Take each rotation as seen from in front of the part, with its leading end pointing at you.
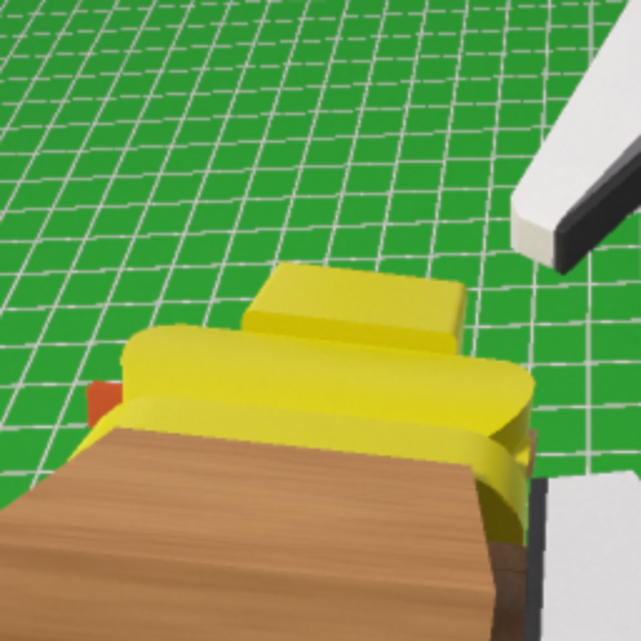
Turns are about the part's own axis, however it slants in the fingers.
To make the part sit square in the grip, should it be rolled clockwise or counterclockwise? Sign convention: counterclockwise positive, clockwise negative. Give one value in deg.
-13
